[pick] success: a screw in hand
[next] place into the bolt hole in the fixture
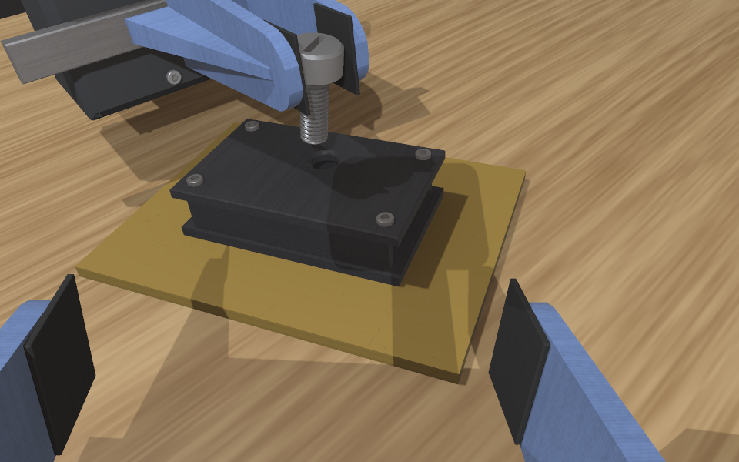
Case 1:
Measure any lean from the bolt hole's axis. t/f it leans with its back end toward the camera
true
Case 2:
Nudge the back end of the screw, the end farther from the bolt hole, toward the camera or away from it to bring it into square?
Away from it
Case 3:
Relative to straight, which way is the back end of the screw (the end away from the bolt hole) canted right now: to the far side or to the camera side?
Camera side
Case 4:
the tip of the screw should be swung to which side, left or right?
right
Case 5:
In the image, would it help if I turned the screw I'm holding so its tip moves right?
Yes
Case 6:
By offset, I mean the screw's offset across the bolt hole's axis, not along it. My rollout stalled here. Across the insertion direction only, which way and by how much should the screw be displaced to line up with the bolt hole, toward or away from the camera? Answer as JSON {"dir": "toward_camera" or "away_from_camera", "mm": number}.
{"dir": "away_from_camera", "mm": 6}
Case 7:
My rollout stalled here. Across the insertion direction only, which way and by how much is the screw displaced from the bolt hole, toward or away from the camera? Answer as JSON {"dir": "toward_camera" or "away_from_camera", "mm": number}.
{"dir": "toward_camera", "mm": 6}
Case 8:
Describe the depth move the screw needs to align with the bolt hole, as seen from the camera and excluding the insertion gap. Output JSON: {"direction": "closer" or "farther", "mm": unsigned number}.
{"direction": "farther", "mm": 6}
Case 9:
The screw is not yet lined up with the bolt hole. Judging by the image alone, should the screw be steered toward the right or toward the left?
Toward the right
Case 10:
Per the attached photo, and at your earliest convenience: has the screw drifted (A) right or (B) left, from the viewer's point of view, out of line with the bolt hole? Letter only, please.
B
